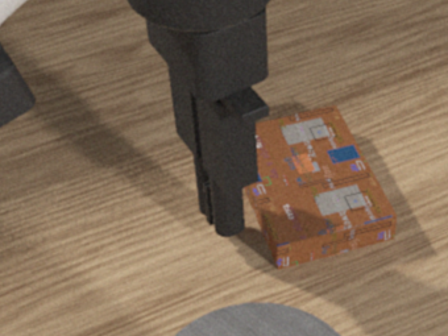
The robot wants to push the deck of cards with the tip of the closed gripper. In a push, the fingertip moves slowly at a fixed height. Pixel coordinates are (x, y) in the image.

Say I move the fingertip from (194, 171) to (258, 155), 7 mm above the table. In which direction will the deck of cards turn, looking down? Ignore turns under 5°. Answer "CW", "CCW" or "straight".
CW
